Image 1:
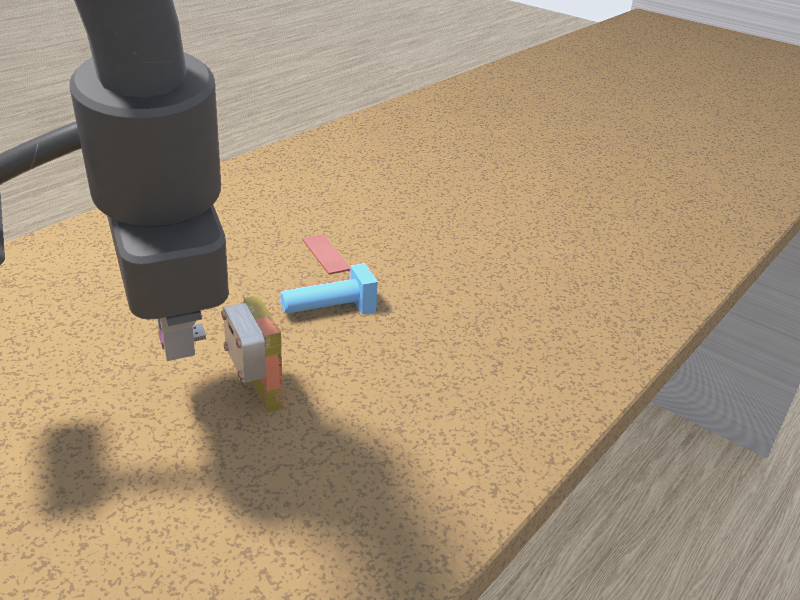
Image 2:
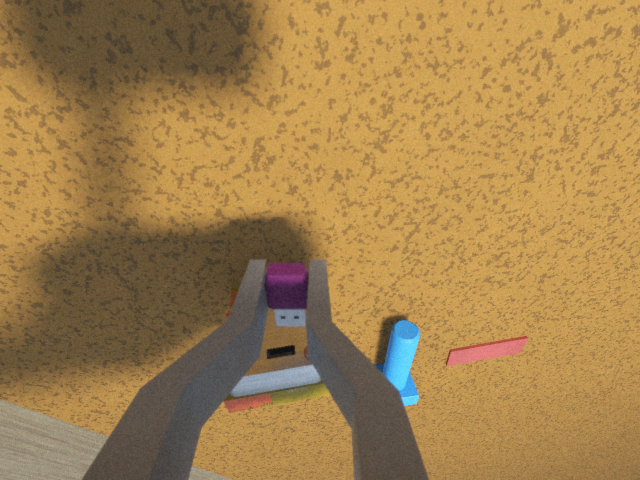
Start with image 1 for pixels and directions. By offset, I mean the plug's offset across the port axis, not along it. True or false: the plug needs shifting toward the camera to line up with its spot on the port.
True

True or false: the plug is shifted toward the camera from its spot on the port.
False

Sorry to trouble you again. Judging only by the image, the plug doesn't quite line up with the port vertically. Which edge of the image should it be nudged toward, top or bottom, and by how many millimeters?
Bottom, 2.5 mm

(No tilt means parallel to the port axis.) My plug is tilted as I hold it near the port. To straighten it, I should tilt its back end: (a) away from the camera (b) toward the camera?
b

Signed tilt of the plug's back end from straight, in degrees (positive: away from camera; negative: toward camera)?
+4°
